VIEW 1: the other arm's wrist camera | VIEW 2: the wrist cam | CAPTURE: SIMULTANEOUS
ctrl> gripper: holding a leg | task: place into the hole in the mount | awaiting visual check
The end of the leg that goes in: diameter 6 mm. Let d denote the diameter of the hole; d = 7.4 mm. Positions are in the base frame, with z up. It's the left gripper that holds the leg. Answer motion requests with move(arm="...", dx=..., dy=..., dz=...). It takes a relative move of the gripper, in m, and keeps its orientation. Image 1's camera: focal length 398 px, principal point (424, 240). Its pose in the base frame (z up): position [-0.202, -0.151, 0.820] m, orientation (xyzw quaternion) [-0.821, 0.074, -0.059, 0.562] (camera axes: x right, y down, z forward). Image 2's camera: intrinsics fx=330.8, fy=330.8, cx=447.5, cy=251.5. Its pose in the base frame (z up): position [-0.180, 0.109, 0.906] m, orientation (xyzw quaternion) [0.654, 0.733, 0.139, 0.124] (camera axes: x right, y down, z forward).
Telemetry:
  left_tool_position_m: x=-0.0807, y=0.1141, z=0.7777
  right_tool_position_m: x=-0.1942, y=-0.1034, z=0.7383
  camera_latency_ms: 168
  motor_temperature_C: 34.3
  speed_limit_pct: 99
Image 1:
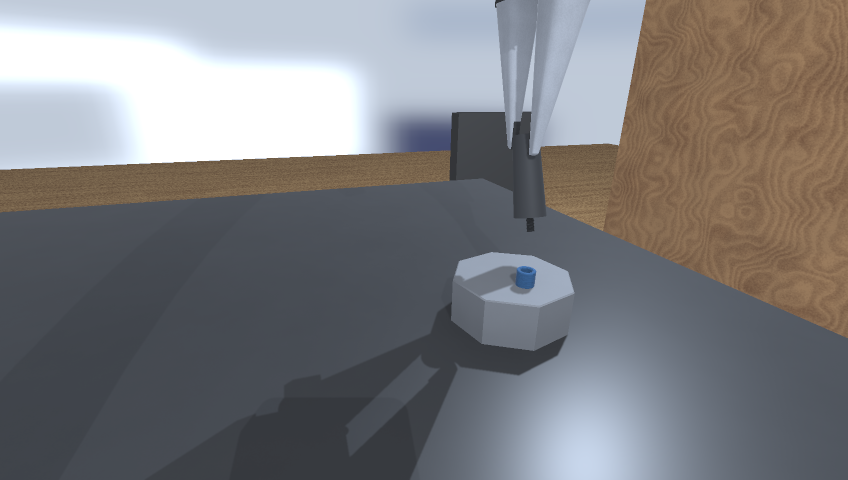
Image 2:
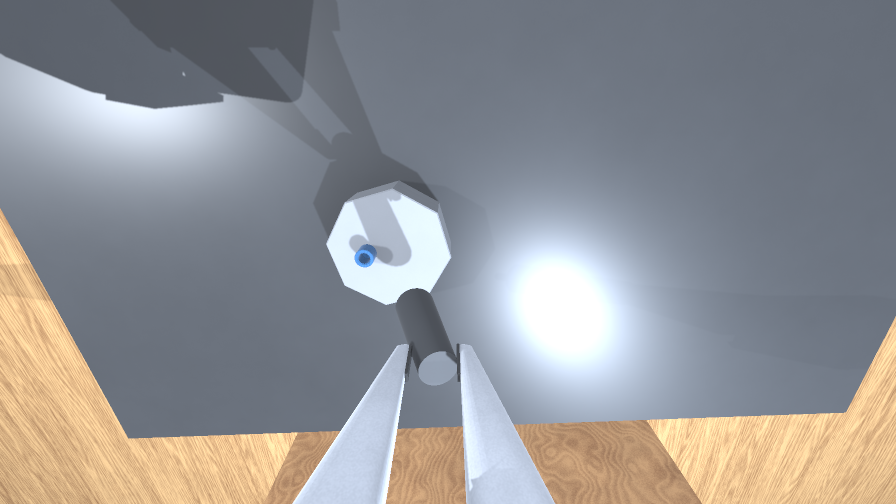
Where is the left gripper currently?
x=-0.0807, y=0.1141, z=0.7777
